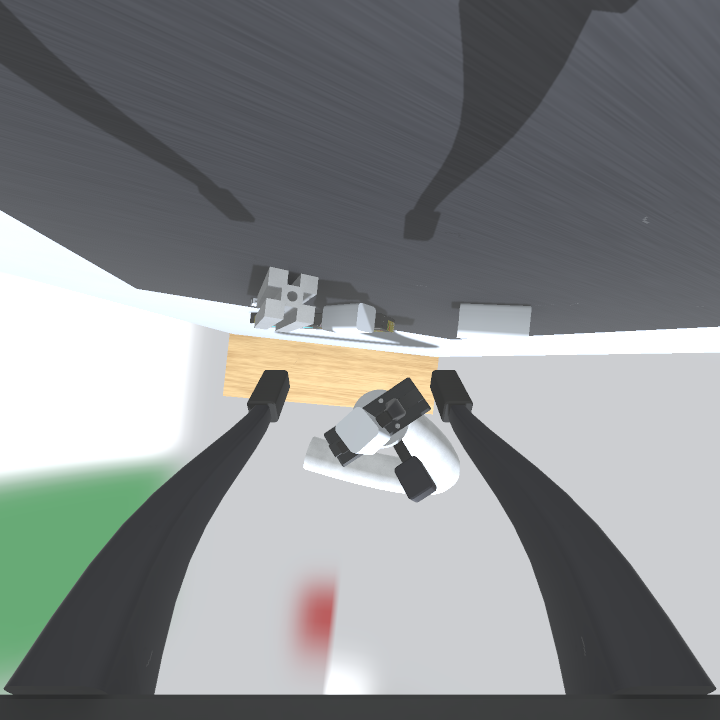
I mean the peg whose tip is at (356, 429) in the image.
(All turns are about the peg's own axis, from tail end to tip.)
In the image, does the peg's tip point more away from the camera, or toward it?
Toward

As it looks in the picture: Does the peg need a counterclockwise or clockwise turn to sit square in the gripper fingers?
Clockwise

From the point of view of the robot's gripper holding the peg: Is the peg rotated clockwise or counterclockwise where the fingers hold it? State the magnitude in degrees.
Clockwise, 9°
